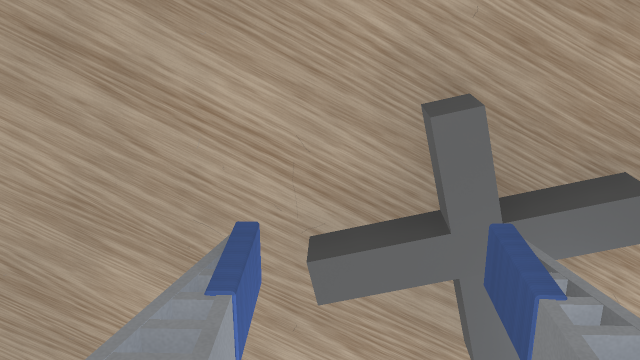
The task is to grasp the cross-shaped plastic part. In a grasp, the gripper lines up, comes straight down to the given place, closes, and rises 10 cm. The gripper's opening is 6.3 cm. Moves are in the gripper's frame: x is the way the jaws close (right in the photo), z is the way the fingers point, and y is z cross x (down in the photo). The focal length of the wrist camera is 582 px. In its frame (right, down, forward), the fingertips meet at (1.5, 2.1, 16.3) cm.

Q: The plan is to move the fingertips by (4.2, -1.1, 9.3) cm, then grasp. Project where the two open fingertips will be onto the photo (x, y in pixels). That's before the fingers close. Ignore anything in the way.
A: (386, 136) and (535, 136)

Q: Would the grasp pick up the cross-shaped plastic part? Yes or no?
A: Yes

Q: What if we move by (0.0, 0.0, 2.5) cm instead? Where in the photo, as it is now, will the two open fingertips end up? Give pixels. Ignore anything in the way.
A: (270, 219) and (466, 221)

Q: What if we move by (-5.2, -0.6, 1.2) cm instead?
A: (94, 217) and (302, 219)

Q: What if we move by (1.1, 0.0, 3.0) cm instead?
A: (305, 214) and (498, 216)

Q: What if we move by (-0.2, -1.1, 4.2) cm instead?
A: (270, 170) and (453, 171)
